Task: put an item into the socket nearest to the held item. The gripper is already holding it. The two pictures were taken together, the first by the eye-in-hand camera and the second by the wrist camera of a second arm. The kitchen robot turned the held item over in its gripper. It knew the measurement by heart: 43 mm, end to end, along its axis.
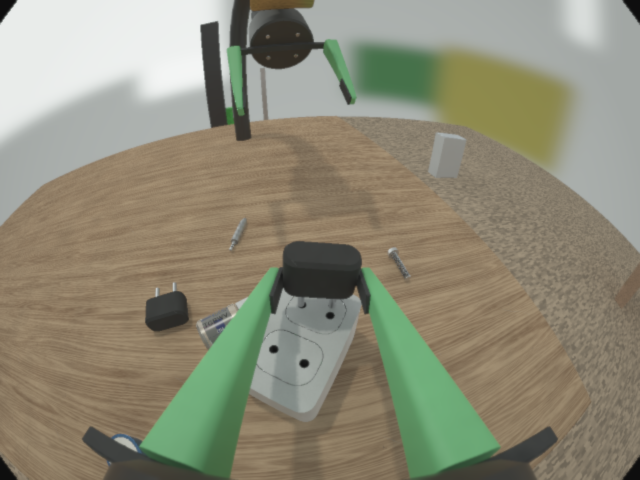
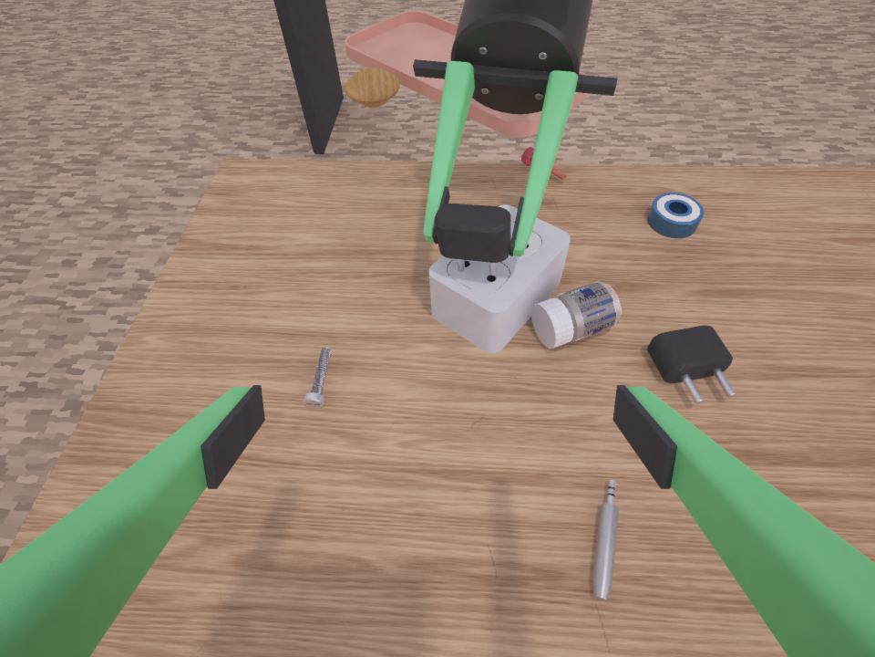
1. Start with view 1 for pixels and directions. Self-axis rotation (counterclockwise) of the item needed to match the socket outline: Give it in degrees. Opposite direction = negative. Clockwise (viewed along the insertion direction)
-25

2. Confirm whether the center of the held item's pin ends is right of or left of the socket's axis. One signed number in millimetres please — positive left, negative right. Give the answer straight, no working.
0

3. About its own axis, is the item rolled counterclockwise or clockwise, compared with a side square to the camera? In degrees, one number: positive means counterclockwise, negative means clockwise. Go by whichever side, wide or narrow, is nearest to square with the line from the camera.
5

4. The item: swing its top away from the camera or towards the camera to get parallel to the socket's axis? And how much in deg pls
2° towards

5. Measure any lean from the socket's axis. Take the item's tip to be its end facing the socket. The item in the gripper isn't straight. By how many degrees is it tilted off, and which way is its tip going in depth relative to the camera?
2°, tip toward the camera

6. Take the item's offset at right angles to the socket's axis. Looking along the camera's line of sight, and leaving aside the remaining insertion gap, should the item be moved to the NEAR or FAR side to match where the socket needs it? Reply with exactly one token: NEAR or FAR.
NEAR
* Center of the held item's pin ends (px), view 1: x=316, y=305
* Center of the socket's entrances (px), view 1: x=315, y=310
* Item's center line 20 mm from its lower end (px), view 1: x=319, y=283
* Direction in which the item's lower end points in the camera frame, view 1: [-0.09, 0.79, 0.60]
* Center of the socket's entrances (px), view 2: x=478, y=271
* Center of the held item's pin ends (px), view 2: x=477, y=271
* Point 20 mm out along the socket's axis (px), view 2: x=479, y=246
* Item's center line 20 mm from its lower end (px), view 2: x=474, y=246
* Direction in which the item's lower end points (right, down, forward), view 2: [0.13, 0.58, 0.80]
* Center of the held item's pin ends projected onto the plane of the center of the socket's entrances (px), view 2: x=477, y=273
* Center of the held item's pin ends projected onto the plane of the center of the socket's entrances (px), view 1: x=316, y=307

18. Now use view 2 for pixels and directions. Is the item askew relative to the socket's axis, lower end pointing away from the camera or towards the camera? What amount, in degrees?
1° away
